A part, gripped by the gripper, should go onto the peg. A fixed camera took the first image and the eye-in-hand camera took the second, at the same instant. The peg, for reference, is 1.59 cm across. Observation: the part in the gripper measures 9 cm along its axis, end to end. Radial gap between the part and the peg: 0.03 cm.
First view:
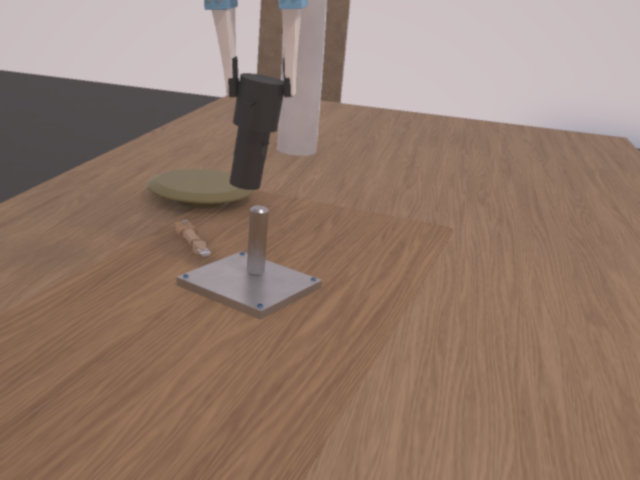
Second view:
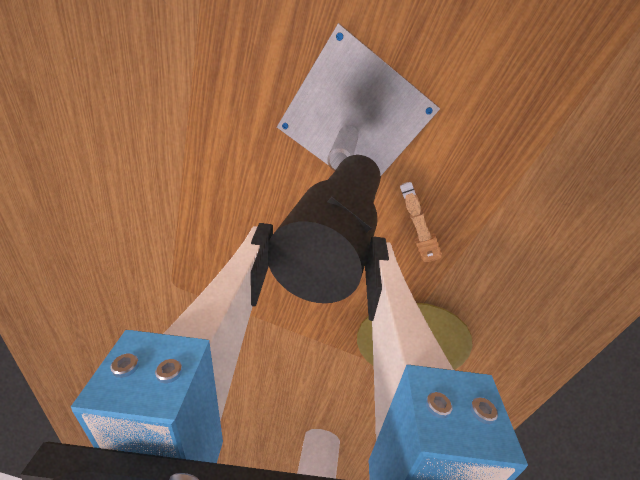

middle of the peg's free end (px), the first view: (259, 207)
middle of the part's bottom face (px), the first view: (244, 184)
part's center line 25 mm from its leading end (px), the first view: (249, 156)
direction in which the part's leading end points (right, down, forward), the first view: [-0.20, 0.92, 0.35]
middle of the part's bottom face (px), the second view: (358, 176)
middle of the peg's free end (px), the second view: (339, 161)
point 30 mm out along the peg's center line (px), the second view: (332, 179)
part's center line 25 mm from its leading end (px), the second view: (349, 193)
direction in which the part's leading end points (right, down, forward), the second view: [0.29, -0.53, 0.80]
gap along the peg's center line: 18.6 mm
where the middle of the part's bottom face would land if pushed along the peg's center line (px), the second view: (360, 165)
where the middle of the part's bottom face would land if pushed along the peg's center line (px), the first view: (243, 205)

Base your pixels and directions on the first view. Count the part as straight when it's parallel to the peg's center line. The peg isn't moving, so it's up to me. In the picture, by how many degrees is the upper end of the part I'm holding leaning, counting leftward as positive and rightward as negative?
-7°

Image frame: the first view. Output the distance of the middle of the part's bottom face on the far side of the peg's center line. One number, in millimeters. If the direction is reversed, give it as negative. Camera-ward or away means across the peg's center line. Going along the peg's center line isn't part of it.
2.6

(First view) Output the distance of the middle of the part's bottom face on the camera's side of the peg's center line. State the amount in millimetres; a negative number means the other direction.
-2.6
